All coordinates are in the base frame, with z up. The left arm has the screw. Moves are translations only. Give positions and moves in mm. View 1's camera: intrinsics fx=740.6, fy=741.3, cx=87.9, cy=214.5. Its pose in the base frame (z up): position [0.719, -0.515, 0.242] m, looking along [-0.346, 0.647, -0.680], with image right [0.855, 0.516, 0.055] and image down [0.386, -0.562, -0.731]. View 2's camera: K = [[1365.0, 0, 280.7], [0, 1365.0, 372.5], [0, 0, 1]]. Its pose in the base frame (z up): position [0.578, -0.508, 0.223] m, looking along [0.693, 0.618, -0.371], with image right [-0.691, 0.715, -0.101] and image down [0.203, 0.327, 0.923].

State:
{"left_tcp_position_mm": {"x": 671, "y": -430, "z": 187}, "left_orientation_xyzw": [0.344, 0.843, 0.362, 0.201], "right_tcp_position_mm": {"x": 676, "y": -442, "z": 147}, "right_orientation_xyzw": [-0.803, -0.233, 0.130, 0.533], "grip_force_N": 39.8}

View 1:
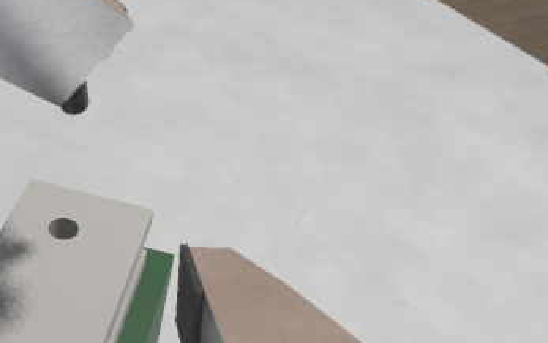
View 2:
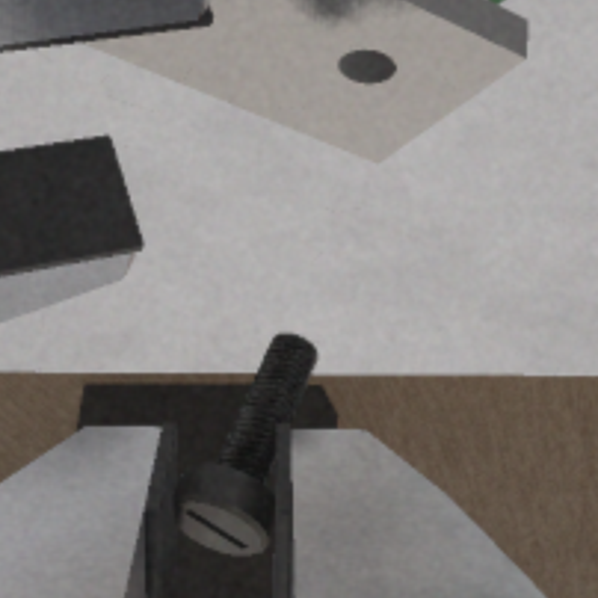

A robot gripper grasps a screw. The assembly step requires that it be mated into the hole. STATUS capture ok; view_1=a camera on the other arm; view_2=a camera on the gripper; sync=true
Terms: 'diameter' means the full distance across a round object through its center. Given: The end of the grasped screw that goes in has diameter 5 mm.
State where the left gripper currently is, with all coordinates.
{"x": 671, "y": -430, "z": 187}
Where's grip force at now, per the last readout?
39.8 N
